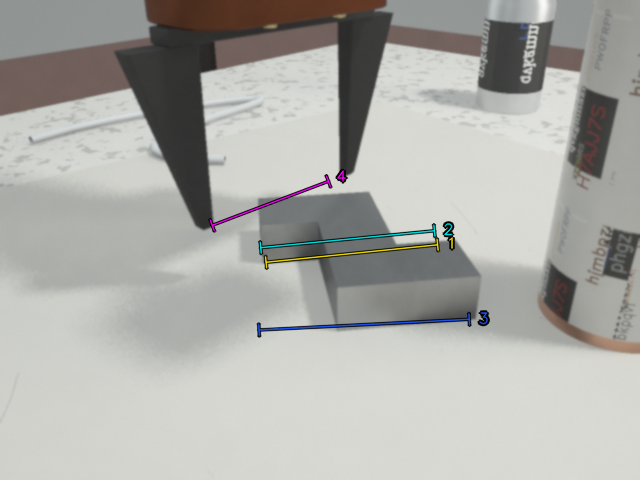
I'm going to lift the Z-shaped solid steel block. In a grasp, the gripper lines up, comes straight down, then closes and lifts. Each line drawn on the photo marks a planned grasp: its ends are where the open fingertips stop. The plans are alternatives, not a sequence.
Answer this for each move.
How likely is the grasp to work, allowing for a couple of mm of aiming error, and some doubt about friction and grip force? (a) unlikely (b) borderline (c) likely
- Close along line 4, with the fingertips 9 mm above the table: a
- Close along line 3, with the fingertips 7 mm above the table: a
